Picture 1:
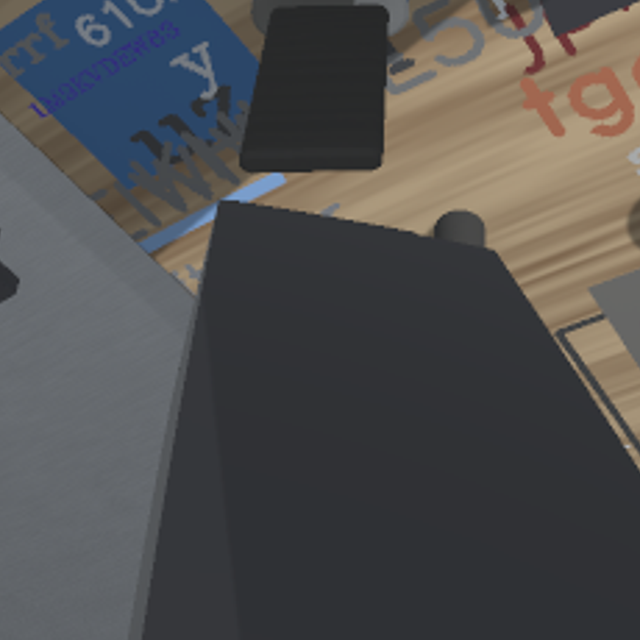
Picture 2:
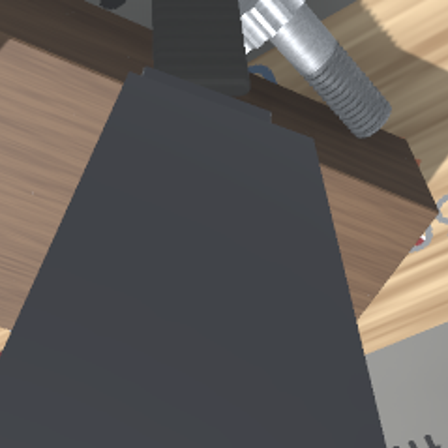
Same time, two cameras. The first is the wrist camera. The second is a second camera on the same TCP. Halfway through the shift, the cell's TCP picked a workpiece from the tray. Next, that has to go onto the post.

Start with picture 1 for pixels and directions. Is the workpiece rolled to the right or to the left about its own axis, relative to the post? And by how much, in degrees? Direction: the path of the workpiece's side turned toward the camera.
Right, 17°

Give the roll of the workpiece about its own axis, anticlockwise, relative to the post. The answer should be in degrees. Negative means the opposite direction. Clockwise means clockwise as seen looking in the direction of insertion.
-17

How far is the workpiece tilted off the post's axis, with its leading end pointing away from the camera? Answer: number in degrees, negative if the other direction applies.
3

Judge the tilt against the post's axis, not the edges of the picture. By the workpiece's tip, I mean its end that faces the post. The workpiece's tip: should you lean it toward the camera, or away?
toward

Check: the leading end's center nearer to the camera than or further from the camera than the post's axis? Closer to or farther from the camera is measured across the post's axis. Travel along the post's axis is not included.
Further

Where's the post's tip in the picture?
(310, 163)

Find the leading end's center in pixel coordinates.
(315, 244)

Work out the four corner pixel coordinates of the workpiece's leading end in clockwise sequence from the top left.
(227, 197), (419, 231), (398, 289), (212, 259)

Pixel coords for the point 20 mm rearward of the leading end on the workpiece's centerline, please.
(332, 368)

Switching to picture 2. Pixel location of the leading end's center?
(200, 109)

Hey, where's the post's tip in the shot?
(202, 90)

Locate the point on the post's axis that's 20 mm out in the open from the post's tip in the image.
(209, 174)

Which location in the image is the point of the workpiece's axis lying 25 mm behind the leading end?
(183, 233)

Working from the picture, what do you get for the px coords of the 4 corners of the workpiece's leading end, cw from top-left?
(145, 64), (272, 110), (251, 150), (130, 107)

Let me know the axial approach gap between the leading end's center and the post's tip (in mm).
9.9 mm

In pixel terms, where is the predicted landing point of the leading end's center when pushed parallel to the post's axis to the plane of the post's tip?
(197, 69)

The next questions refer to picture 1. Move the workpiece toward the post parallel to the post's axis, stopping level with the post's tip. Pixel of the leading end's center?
(321, 190)
